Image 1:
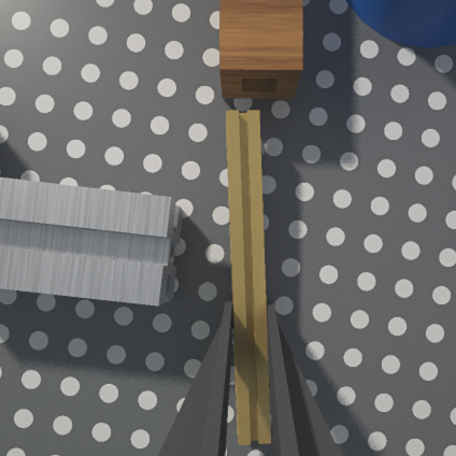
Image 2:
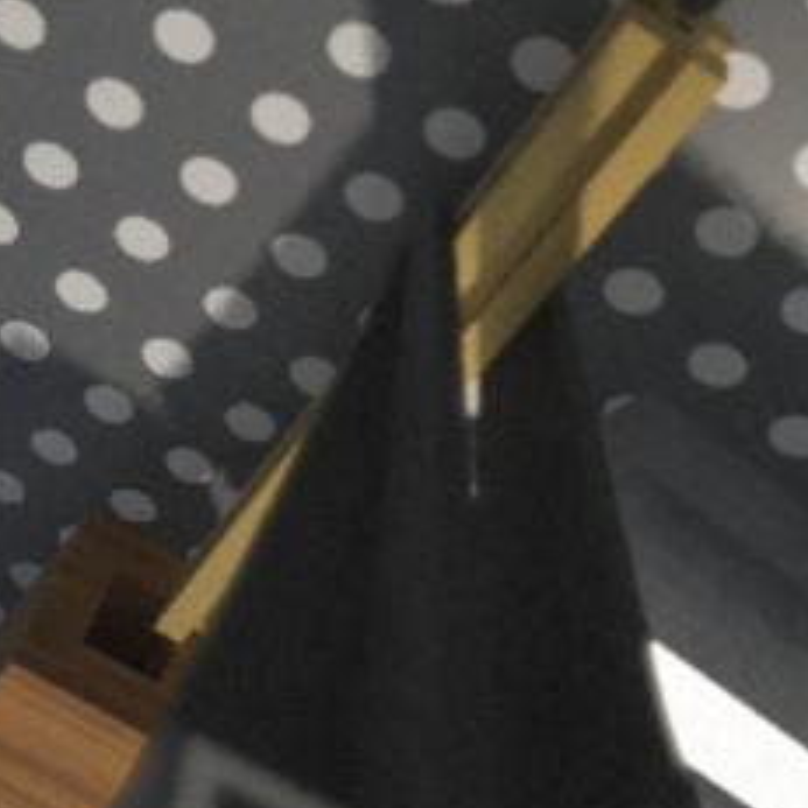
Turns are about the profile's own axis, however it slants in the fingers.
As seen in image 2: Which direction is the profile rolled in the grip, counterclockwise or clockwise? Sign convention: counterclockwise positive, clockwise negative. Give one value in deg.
-4.1
